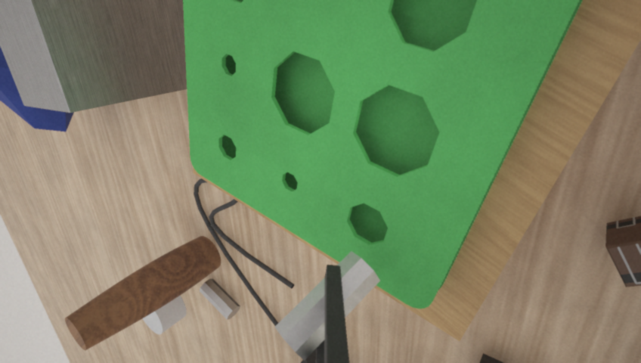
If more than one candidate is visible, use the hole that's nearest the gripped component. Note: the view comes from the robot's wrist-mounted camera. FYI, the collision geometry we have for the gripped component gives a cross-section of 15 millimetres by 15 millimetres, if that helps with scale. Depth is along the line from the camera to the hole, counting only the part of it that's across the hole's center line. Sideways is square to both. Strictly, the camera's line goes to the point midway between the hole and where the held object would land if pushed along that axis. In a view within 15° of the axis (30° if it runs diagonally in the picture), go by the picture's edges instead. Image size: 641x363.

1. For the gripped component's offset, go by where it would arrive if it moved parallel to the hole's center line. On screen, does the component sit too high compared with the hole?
No
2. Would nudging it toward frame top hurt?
No
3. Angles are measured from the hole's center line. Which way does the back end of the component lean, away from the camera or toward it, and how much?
Away from the camera, 33 degrees.
